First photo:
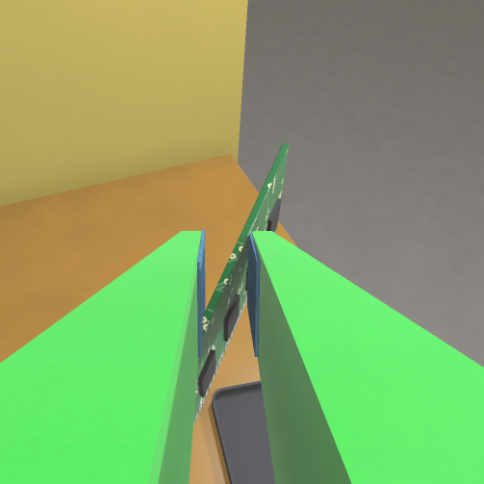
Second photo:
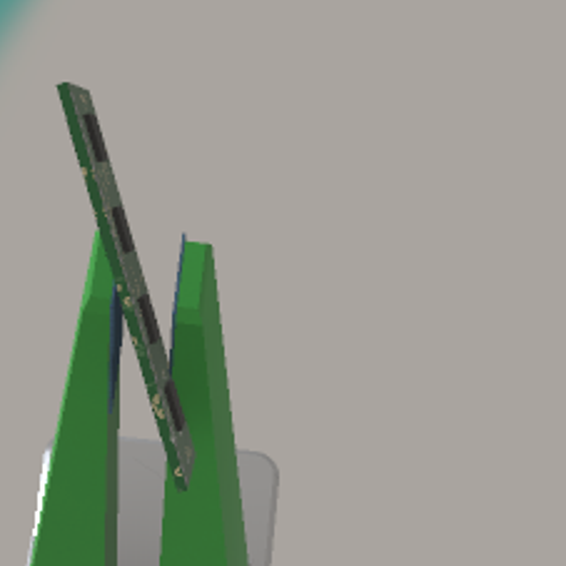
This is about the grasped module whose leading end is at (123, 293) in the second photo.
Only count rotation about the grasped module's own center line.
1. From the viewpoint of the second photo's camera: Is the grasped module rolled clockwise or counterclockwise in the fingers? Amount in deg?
22° counterclockwise
